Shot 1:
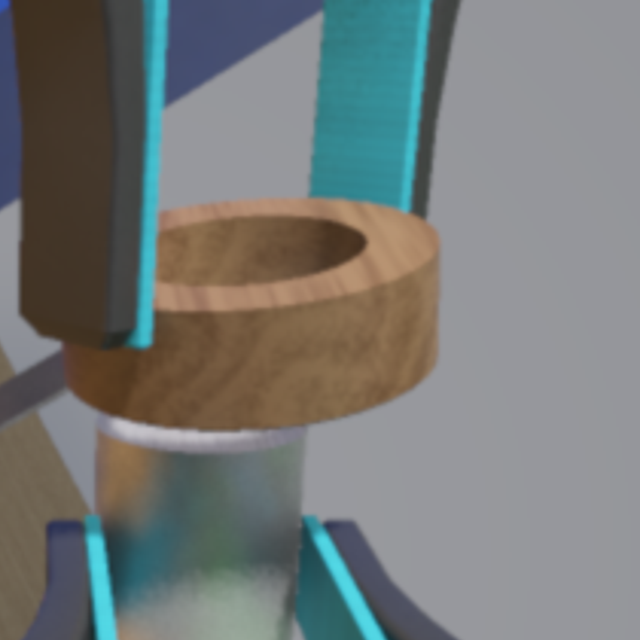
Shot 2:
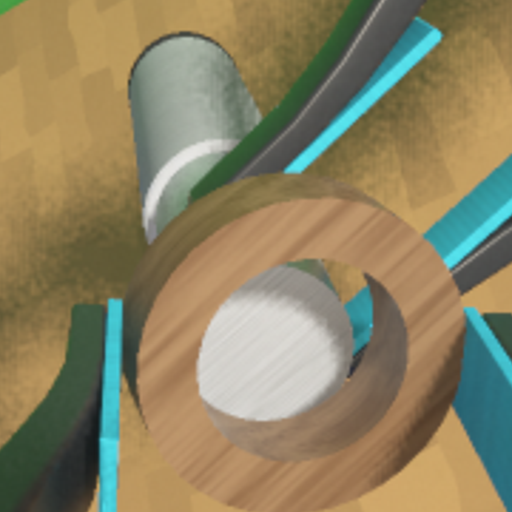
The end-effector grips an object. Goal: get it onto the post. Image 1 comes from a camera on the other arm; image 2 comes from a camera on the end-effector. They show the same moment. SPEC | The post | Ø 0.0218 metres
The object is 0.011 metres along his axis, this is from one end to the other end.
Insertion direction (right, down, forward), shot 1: [0.00, 0.94, 0.35]
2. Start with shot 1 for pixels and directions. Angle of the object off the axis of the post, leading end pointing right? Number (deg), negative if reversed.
5
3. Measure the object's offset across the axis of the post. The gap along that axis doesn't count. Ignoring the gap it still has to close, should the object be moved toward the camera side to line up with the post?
No
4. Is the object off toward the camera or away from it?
toward
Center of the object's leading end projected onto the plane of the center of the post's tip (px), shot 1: (244, 434)
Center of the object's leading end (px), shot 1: (247, 361)
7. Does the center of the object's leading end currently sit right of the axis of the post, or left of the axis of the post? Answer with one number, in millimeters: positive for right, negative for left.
4
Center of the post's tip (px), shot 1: (200, 423)
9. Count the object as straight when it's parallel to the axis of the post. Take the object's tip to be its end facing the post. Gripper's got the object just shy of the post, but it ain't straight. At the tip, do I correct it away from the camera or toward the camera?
Toward
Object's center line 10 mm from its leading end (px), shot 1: (243, 263)
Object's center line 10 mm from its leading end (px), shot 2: (300, 358)
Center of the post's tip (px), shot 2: (264, 349)
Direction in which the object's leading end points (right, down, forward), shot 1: [0.11, 0.89, 0.45]
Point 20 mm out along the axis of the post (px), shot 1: (209, 227)
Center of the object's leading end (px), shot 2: (274, 327)
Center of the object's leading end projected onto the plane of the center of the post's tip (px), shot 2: (267, 305)
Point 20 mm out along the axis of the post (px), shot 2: (284, 416)
